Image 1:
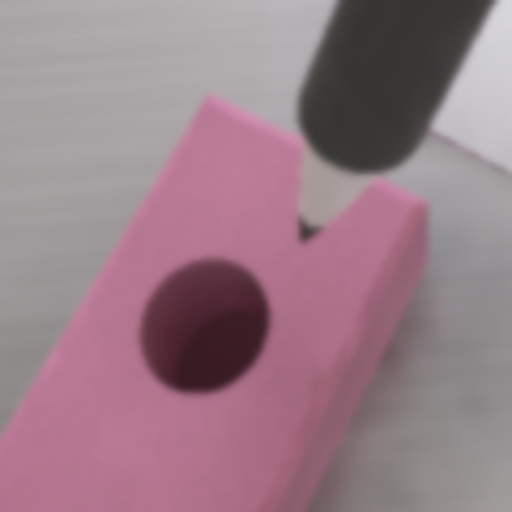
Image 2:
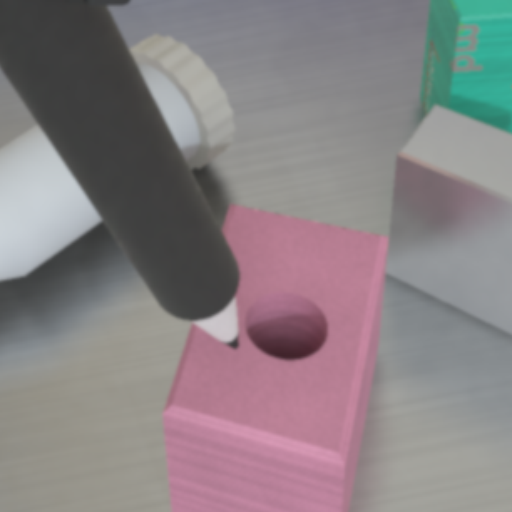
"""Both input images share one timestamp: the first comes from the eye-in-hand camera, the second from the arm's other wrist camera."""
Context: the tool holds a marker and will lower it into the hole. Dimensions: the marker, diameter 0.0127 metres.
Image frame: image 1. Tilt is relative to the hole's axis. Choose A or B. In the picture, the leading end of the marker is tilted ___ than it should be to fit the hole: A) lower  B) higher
A
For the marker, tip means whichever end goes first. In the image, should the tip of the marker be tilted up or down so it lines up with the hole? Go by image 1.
up
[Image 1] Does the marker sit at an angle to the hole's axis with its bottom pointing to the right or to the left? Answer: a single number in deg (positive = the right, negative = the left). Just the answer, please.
-13
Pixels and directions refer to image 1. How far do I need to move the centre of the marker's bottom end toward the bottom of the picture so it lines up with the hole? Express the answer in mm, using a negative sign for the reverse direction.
+8
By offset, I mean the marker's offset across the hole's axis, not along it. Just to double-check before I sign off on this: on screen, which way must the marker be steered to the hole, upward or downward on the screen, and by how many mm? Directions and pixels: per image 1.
Downward, 8 mm
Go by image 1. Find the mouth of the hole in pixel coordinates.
(205, 325)
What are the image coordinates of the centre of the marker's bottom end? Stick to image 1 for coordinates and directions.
(303, 237)
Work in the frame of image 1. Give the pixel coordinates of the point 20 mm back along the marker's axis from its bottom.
(346, 146)
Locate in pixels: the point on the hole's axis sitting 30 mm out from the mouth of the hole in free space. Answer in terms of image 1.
(169, 266)
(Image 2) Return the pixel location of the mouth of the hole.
(286, 325)
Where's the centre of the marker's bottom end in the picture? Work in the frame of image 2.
(234, 345)
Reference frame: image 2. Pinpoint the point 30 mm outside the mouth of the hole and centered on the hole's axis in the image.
(288, 202)
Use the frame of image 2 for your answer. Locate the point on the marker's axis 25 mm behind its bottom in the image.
(198, 283)
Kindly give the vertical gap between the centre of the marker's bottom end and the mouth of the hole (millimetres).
7
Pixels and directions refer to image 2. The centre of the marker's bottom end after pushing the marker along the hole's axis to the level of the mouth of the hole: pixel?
(235, 370)
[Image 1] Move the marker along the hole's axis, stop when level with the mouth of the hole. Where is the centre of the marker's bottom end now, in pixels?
(307, 251)
